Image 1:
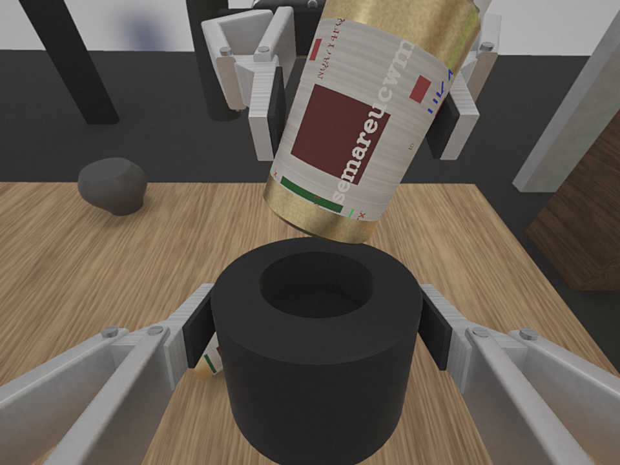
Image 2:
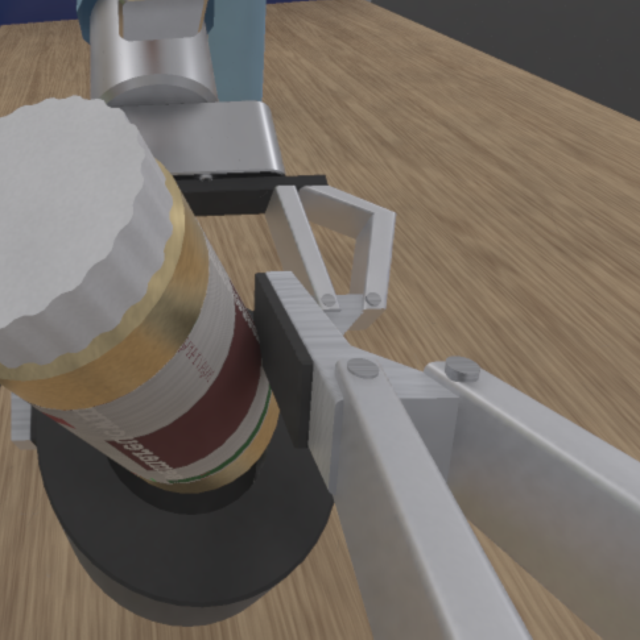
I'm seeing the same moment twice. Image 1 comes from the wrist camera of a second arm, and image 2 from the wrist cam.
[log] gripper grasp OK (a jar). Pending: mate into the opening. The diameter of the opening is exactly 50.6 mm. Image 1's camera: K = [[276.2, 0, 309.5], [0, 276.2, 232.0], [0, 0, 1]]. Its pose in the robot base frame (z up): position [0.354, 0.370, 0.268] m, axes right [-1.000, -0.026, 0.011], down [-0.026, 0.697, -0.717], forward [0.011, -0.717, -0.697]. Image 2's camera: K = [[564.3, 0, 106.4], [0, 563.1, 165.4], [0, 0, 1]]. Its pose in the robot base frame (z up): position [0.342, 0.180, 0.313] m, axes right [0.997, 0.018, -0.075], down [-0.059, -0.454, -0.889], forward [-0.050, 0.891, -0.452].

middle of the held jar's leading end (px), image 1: (316, 215)
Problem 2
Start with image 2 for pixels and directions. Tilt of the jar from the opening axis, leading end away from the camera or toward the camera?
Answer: away
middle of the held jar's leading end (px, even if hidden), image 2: (190, 393)
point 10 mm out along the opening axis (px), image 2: (184, 405)
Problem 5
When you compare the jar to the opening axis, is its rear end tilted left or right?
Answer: left
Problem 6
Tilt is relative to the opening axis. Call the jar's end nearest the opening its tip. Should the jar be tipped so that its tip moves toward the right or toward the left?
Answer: Its tip should move toward the left.
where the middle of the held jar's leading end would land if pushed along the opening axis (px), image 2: (184, 430)
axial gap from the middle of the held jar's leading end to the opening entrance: 28 mm
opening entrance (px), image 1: (316, 278)
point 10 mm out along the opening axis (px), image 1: (316, 258)
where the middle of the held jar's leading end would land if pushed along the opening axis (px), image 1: (316, 274)
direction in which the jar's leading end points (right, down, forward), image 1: [-0.36, 0.85, 0.39]
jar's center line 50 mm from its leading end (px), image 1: (371, 88)
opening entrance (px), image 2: (182, 417)
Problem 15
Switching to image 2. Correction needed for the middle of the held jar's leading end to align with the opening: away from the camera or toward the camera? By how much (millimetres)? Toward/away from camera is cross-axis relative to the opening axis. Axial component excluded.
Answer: away, 3 mm
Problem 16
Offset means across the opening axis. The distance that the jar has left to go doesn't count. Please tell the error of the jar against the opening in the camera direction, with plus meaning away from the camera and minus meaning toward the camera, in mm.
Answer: -3 mm
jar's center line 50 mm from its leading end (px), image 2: (110, 305)
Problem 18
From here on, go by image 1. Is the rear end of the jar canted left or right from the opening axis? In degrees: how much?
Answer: right, 22°
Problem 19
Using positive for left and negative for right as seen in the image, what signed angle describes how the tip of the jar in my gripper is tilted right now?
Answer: 22°
